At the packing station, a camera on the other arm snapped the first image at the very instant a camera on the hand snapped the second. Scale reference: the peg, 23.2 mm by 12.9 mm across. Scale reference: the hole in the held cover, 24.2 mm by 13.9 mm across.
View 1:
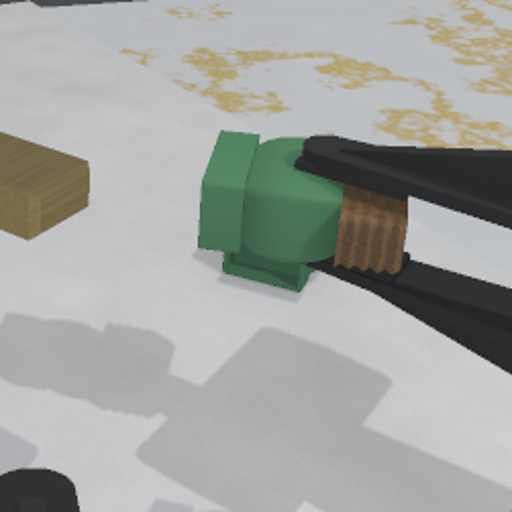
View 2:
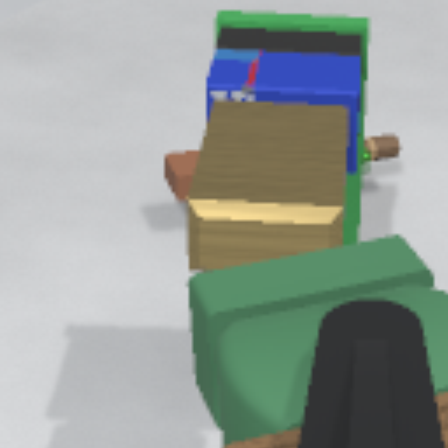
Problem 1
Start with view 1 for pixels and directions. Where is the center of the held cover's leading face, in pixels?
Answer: (209, 187)
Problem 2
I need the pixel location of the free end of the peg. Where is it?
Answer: (65, 202)
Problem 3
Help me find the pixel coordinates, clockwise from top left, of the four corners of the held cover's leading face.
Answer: (221, 128), (216, 192), (197, 250), (201, 181)
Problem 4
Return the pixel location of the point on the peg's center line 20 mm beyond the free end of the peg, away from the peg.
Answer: (133, 227)
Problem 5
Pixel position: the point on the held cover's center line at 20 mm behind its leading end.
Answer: (300, 198)
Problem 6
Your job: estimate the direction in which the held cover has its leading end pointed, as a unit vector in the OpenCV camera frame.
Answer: [-0.96, -0.13, 0.26]
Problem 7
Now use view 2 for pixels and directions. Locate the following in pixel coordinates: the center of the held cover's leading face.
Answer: (299, 311)
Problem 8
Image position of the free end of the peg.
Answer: (263, 247)
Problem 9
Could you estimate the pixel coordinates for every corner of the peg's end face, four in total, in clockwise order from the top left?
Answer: (198, 217), (329, 224), (327, 275), (199, 268)
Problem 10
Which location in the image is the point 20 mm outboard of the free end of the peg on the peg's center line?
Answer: (252, 322)
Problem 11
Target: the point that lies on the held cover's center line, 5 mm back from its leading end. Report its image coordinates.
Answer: (313, 333)
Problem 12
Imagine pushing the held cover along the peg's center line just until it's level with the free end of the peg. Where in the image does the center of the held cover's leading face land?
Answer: (312, 176)
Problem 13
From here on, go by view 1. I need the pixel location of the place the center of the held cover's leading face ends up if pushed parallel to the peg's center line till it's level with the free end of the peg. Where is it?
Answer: (84, 146)
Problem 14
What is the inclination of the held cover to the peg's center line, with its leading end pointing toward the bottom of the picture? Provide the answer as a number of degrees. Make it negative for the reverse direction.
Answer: 12
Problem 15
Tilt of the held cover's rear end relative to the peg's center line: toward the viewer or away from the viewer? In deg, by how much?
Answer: 19° away
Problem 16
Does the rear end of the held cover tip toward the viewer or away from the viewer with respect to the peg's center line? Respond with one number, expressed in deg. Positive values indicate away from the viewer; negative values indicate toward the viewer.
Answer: 19
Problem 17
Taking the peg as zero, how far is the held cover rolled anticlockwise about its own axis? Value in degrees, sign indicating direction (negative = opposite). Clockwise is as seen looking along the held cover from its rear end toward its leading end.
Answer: 3
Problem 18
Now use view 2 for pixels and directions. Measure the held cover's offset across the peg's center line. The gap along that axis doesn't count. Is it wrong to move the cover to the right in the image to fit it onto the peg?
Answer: Yes
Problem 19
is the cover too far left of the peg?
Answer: no
